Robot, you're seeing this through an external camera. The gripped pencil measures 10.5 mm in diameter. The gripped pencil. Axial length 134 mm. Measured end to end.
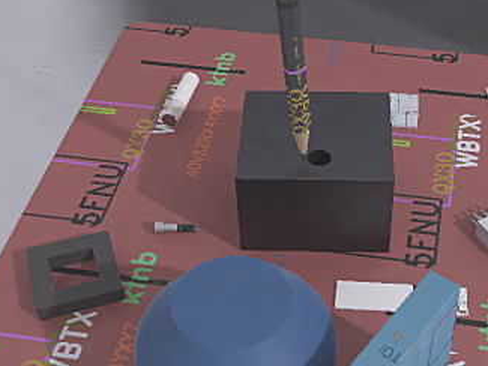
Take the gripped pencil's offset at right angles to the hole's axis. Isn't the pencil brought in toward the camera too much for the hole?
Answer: Yes
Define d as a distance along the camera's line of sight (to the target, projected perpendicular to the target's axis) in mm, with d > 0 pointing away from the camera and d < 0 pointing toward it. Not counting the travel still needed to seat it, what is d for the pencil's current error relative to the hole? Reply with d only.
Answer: -4.0
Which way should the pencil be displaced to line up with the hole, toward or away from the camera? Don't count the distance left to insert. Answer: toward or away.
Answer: away
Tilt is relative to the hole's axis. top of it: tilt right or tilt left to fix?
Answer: right
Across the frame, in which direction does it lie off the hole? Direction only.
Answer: left
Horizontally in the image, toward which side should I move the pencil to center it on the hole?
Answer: The right.
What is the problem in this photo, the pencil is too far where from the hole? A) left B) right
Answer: A
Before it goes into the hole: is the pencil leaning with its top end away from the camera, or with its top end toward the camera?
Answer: away
